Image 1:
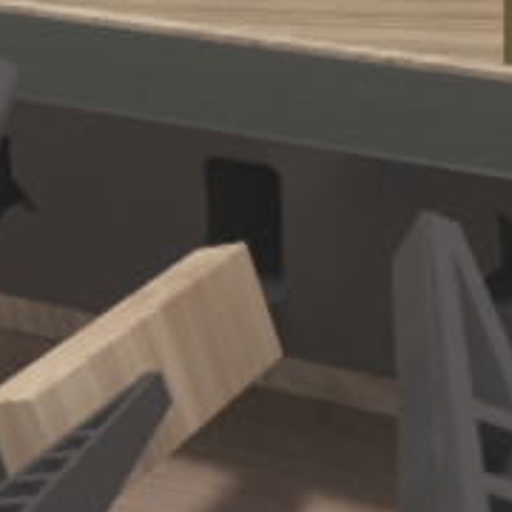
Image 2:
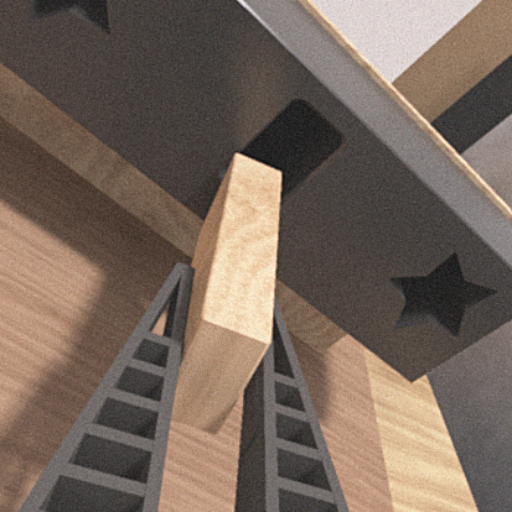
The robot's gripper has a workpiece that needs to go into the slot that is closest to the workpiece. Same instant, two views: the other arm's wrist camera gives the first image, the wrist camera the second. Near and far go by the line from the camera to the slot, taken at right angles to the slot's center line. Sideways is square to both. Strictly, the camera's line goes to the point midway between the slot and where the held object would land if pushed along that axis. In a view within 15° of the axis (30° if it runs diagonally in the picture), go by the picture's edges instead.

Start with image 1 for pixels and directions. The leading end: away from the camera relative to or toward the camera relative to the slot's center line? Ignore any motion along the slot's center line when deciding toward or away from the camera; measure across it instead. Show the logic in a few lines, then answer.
Image 1: leading end at x=240, y=302, slot at x=242, y=229
Image 2: leading end at x=239, y=203, slot at x=281, y=159
Let g be the gap along the axis, d the offset away from image 1's camera, and s the offset downward in image 1
s ≈ 10.9 mm
In image 1 it looks 10.6 mm out along the axis: 0.61 g + 0.79 d - 0.02 s = 10.6
In image 2 it looks -10.8 mm across the axis (right is positive): -1.0 d + 0.08 s = -10.8
Solving: g = 2.6 mm, d = 11.7 mm
=> Away

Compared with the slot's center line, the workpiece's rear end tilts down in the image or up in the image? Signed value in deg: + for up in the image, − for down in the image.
+4

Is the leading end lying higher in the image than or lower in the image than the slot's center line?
Lower

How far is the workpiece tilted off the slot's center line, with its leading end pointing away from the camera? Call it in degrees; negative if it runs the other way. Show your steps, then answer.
Leading end at x=240, y=302
30 mm back along its center line: x=162, y=363
If it were straight, that would be at x=170, y=370
The difference has a component of 1.5 px away from the camera
At about 3.8 px/mm, that's 1.5 / 3.8 = 0.4 mm
Its rear end leans asin(0.4 / 30) = 1° that way, so its leading end points toward the camera
=> -1

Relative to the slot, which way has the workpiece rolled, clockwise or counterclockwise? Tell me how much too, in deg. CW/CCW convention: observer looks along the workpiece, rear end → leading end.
Counterclockwise, 20°
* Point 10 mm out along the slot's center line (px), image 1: x=220, y=249
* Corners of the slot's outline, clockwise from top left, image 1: x=201, y=156, x=278, y=169, x=282, y=301, x=208, y=286
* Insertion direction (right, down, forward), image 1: [0.41, -0.38, 0.83]
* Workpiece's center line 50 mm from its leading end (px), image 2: x=221, y=311
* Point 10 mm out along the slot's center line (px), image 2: x=280, y=178
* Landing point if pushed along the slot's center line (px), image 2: x=240, y=198
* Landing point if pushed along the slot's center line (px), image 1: x=245, y=297
